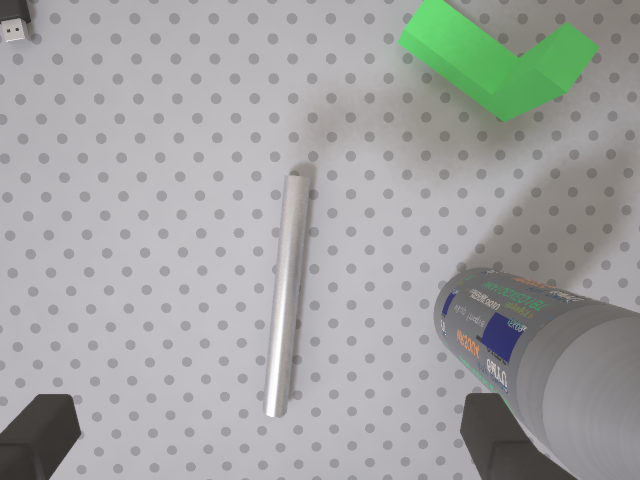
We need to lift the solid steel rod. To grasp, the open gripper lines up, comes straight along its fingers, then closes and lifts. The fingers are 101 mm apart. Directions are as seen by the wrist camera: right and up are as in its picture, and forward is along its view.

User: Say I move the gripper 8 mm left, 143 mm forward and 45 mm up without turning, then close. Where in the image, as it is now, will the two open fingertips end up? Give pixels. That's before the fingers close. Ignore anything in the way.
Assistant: [209, 240] and [366, 241]

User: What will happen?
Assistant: It's held firmly, and lifts cleanly.

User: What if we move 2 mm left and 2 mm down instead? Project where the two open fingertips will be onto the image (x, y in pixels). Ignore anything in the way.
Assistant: [72, 423] and [456, 422]
